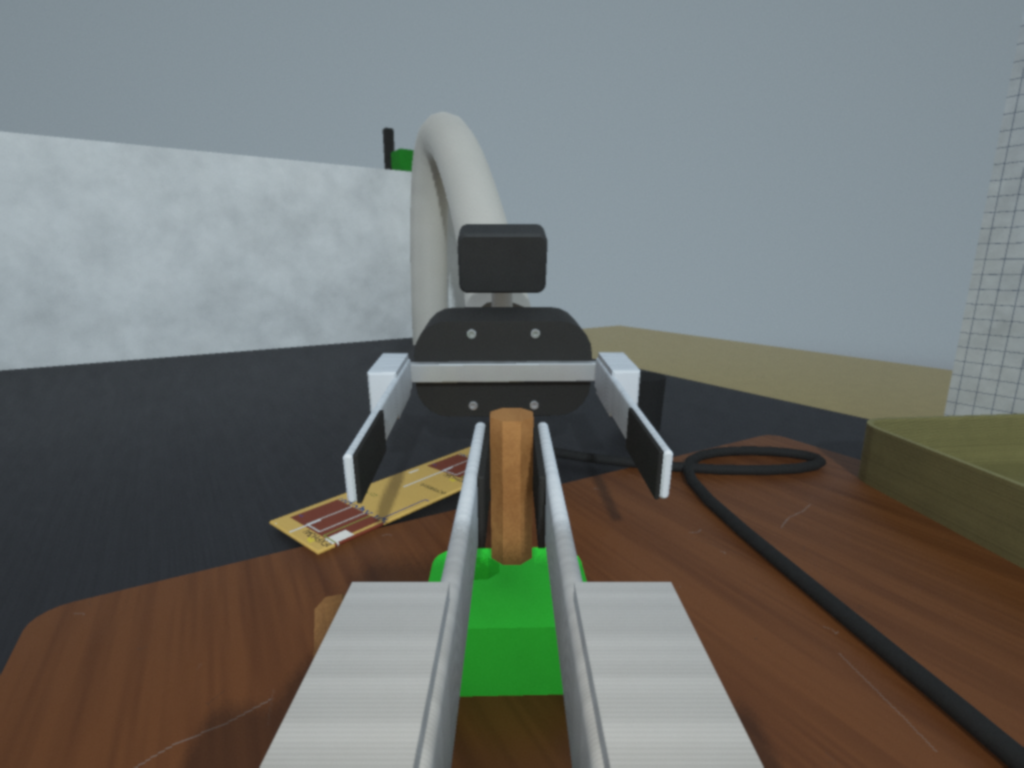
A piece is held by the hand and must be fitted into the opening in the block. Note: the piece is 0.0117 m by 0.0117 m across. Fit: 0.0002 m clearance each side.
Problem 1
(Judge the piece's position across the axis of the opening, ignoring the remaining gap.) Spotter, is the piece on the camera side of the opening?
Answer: Yes

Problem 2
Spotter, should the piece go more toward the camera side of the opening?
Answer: No

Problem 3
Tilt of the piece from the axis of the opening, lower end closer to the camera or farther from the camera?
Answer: farther

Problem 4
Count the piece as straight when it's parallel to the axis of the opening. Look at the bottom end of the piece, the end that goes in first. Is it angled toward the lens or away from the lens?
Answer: away

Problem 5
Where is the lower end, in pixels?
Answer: [511, 553]

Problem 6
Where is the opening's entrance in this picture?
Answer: [479, 568]

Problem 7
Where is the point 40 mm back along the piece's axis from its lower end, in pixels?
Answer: [511, 425]

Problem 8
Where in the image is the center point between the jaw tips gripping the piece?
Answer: [511, 449]

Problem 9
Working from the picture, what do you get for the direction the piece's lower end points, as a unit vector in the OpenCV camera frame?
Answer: [0.00, 0.96, 0.27]

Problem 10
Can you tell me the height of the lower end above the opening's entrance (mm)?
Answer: 7.9 mm

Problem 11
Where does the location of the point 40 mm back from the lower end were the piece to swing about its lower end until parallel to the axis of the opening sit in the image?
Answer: [511, 423]

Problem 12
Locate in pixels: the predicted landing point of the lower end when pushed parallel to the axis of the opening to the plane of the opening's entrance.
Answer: [511, 577]
